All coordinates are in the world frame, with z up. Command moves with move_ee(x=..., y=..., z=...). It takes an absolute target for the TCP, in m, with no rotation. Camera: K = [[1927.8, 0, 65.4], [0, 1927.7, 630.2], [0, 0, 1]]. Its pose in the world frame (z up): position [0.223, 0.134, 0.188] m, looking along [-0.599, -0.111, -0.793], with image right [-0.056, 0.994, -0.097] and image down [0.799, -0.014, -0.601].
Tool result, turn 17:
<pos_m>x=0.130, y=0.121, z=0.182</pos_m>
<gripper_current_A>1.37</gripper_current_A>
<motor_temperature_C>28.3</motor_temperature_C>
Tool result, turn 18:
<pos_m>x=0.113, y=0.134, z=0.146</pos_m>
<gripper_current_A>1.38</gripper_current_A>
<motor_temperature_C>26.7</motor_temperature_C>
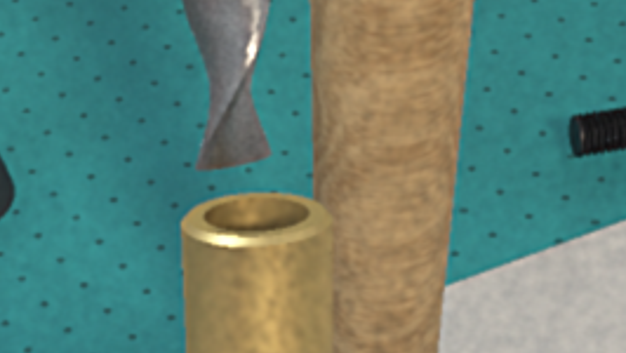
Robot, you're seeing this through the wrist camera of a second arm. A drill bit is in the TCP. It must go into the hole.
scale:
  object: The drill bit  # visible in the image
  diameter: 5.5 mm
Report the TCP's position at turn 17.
x=0.130, y=0.121, z=0.182
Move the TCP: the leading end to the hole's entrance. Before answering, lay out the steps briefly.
Now at x=0.113, y=0.134, z=0.146
Move by x=0.002, y=0.001, z=-0.002
x: 0.113 + 0.002 = 0.115
y: 0.134 + 0.001 = 0.135
z: 0.146 - 0.002 = 0.144
So: move_ee(x=0.115, y=0.135, z=0.144)
